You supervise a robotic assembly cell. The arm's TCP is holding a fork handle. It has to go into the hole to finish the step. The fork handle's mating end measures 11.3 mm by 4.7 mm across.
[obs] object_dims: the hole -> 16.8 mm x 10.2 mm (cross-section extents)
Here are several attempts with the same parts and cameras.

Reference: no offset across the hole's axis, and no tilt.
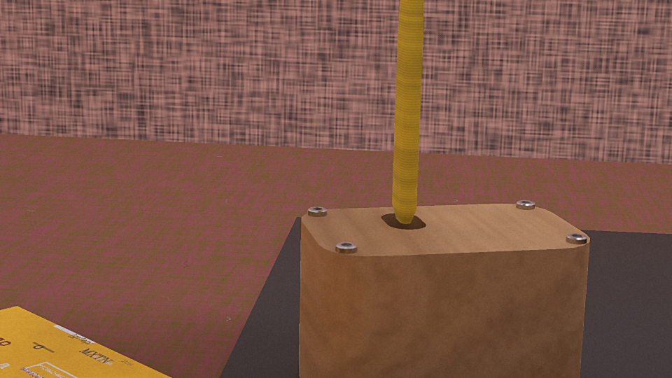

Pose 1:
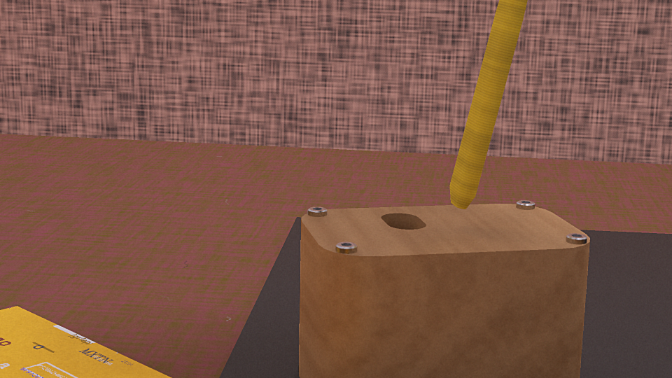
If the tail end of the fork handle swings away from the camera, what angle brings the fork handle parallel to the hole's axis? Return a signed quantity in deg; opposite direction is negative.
-3.2
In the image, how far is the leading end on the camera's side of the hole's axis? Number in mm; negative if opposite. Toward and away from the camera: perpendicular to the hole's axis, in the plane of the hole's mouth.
5.3
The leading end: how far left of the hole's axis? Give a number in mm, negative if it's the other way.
-14.1
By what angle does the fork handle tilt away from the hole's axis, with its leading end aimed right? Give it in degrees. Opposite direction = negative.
-12.0
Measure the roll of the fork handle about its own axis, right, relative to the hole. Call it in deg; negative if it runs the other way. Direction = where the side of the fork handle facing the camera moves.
-0.3

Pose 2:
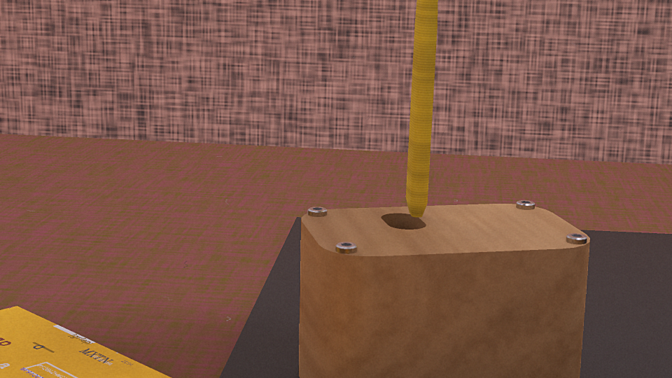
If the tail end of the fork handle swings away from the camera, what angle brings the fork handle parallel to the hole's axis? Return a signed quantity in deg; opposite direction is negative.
-1.6
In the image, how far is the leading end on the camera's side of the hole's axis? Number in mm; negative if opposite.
-2.4
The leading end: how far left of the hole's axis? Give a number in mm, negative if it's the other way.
-3.2
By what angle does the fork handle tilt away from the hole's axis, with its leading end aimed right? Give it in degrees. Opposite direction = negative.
-0.8
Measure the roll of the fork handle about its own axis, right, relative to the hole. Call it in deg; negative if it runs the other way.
-6.8

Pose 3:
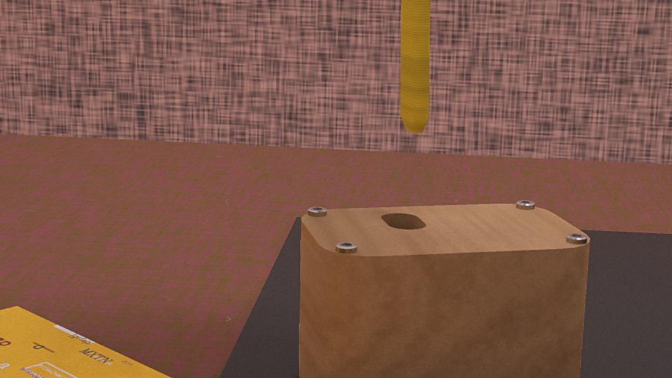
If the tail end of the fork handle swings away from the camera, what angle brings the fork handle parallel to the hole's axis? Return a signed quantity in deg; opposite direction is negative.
1.1
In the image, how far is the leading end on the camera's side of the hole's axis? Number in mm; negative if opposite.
-7.0
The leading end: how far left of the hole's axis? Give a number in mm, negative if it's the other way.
-1.9
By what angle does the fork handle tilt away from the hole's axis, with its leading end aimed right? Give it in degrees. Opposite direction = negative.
1.5
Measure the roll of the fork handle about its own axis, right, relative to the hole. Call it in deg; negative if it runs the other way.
9.3

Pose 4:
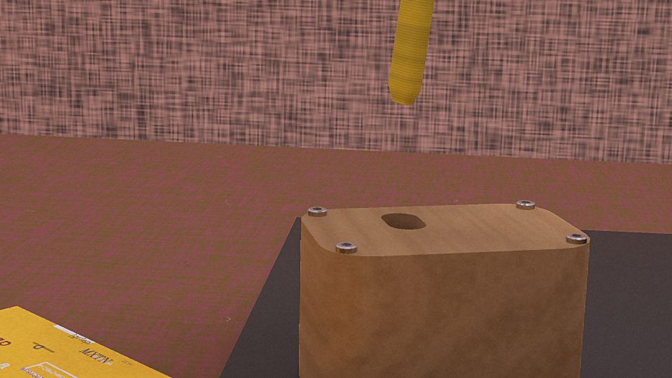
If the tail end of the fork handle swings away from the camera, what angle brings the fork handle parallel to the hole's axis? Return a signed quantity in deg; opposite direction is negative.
-1.9
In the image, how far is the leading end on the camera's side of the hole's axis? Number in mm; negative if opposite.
2.4
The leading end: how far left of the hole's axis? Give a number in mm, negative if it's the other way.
1.5
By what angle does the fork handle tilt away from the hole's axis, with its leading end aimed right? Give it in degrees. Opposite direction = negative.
-6.4
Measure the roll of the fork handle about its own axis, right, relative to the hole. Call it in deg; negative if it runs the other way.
17.4

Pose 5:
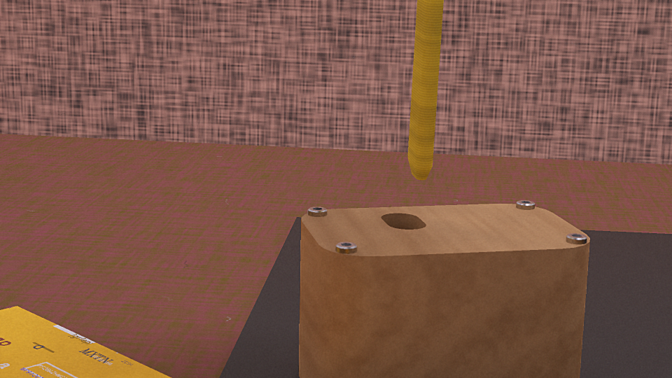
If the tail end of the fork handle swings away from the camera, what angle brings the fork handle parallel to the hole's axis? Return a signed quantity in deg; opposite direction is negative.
5.0
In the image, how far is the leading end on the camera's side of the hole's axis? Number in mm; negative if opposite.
-1.2
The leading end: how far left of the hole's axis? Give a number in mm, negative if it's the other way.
-3.6
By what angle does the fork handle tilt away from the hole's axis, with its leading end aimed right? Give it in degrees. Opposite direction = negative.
-1.3
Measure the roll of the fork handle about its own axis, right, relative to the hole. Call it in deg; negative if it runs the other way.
-0.2

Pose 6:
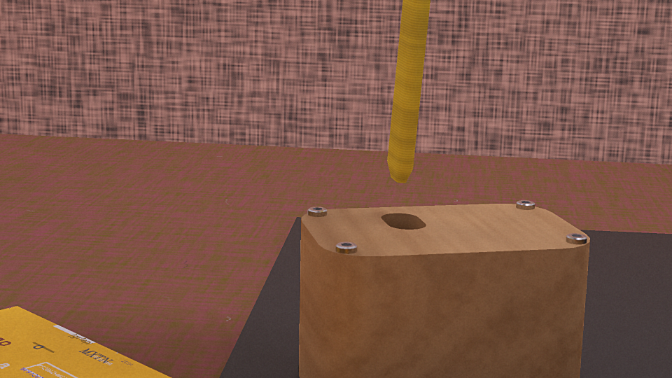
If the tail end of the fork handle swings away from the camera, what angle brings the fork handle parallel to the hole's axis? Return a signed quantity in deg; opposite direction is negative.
2.7
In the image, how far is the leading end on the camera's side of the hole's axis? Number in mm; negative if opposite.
-4.0
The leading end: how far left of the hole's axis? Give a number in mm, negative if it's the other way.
1.7
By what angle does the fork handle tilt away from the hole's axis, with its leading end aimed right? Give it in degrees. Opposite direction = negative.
-3.6
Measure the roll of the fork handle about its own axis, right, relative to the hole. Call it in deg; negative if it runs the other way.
3.6

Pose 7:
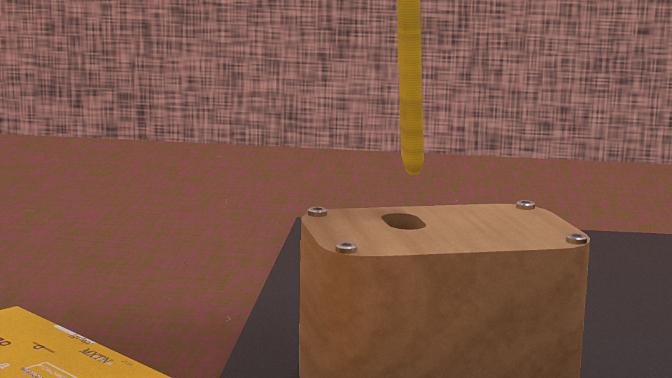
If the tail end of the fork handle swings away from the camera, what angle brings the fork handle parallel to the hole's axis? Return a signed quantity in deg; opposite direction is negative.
0.0
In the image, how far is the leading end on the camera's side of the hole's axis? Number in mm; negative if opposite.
-7.1
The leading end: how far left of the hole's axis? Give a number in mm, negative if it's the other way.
-2.0
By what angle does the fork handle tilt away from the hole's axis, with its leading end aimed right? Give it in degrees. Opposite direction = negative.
3.6
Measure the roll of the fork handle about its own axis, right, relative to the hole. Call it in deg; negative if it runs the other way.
-3.8
